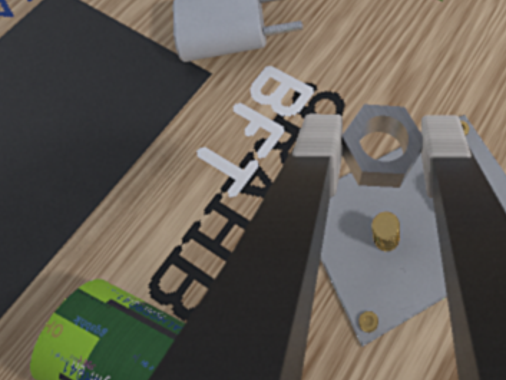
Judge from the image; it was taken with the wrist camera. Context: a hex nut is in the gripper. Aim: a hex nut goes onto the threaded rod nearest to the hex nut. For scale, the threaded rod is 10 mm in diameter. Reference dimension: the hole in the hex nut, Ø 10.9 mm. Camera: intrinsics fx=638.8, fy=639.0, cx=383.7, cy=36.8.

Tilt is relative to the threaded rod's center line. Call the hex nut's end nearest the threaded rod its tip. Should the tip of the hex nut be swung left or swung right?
It should be swung right.
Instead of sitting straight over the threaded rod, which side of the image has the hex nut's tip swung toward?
Left
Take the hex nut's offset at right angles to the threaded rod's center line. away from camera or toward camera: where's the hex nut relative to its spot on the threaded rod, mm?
toward camera, 11.0 mm
